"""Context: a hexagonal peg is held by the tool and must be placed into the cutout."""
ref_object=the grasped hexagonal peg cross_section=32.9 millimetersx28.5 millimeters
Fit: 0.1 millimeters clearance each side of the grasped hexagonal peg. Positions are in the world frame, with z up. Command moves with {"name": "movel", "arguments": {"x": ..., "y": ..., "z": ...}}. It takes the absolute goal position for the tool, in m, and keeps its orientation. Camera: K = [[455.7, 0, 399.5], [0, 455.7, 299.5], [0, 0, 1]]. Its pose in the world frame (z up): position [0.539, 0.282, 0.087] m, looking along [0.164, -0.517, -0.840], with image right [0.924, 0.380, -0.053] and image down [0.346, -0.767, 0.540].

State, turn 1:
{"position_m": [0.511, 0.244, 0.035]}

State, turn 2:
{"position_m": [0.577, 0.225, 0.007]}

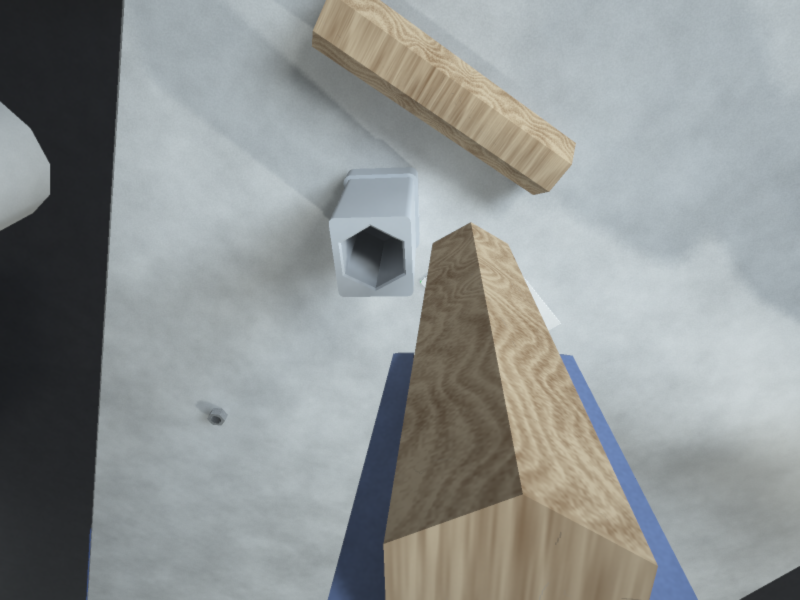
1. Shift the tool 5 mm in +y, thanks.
{"name": "movel", "arguments": {"x": 0.577, "y": 0.230, "z": 0.007}}

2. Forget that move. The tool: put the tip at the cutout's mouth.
{"name": "movel", "arguments": {"x": 0.545, "y": 0.194, "z": -0.027}}
